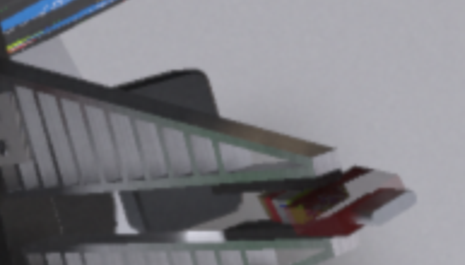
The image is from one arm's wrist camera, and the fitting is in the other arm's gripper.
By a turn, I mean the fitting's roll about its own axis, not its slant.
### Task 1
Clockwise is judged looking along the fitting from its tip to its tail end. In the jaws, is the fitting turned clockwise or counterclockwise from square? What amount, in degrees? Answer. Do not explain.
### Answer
Counterclockwise, 13.6°
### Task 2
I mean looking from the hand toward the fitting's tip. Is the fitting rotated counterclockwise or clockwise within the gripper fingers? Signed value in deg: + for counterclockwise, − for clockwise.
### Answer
-13.6
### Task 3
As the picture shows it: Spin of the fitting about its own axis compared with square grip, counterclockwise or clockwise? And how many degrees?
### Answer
Counterclockwise, 13.6°
